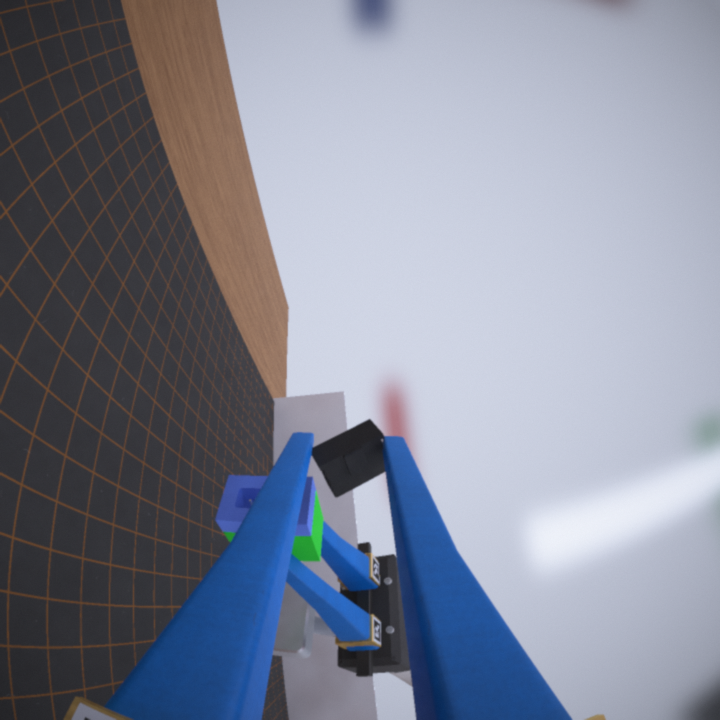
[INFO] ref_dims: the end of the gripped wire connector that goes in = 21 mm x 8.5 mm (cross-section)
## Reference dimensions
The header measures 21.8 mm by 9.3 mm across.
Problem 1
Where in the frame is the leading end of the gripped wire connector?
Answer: (357, 476)
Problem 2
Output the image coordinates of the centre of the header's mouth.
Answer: (264, 498)
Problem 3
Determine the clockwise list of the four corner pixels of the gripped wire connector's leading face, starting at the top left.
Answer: (326, 482), (378, 455), (389, 469), (335, 498)
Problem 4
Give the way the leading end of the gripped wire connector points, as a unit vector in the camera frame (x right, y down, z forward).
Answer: [0.21, 0.82, 0.54]
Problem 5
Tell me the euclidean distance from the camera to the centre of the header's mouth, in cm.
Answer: 13.6 cm
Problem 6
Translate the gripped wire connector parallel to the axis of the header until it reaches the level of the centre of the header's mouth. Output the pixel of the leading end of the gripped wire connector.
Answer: (358, 487)
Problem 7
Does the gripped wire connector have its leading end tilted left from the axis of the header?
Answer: no
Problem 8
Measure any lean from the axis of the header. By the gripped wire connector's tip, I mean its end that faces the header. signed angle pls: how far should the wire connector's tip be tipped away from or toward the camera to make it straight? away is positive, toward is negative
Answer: +2.6°
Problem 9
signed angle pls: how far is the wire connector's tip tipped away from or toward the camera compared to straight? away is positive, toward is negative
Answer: -2.6°
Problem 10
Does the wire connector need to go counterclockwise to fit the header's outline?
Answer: No
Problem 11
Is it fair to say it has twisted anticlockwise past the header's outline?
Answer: Yes
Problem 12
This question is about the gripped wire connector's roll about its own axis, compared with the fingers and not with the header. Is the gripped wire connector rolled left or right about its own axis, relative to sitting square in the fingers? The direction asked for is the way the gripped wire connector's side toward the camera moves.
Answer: right
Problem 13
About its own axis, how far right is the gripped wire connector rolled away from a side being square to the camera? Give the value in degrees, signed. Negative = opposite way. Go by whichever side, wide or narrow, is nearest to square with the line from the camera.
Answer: 11.8
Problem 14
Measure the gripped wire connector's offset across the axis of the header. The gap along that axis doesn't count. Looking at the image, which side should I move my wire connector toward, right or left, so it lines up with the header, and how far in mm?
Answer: Left, 34.1 mm
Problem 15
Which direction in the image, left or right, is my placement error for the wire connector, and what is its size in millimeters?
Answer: Right, 34.1 mm
